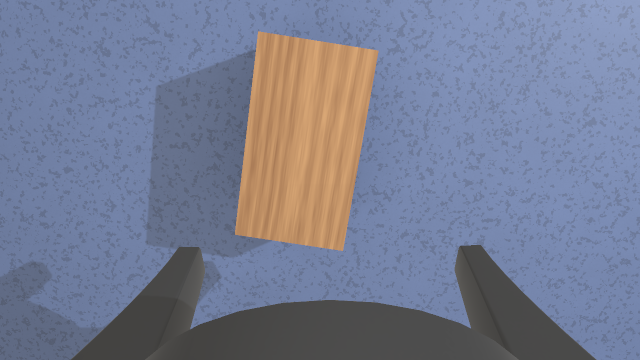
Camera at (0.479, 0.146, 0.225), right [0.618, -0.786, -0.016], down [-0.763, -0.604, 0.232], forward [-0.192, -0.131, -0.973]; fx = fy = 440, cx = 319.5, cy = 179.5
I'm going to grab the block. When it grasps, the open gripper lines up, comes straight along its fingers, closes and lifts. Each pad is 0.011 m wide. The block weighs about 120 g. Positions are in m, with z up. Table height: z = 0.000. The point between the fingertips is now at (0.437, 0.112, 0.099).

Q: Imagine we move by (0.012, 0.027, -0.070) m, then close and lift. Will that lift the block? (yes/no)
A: yes

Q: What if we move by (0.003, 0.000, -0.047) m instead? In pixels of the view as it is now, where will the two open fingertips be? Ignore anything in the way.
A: (238, 206) and (428, 205)

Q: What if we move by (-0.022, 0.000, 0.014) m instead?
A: (147, 333) and (419, 332)
